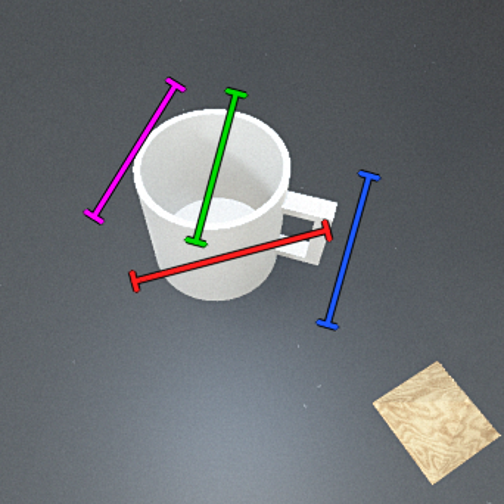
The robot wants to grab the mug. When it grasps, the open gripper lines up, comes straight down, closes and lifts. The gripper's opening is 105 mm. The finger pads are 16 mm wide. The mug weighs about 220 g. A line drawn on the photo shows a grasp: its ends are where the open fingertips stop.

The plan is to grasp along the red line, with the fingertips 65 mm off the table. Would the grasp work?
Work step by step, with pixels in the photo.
Open fingertips: (134, 281) and (327, 230)
Way in: a finger hits the mug at (328, 214).
Answer: No
